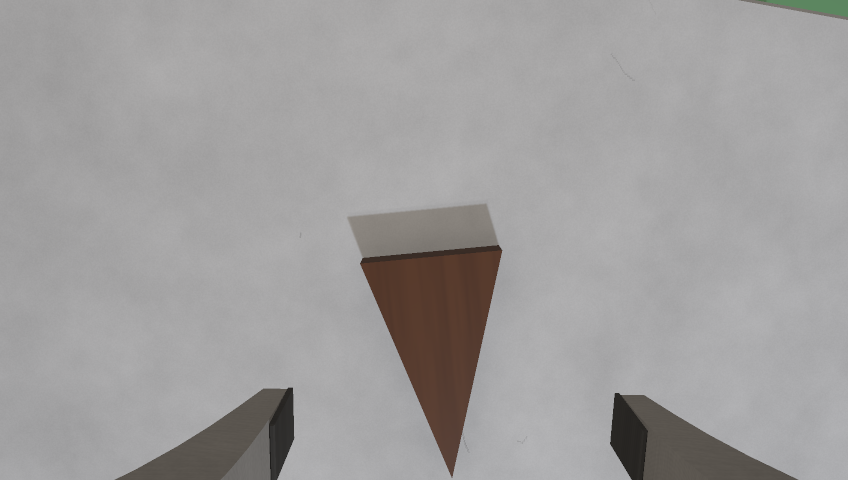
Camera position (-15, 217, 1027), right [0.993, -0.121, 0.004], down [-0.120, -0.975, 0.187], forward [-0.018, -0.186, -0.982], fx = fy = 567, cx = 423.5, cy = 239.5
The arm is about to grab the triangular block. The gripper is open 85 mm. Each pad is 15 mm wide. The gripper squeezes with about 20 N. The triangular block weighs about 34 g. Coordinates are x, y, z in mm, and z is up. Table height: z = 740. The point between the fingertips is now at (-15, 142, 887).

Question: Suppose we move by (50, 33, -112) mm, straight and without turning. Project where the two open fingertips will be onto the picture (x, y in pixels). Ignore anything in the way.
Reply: (446, 211) and (635, 215)

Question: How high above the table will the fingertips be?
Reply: 35 mm

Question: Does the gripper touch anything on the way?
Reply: No
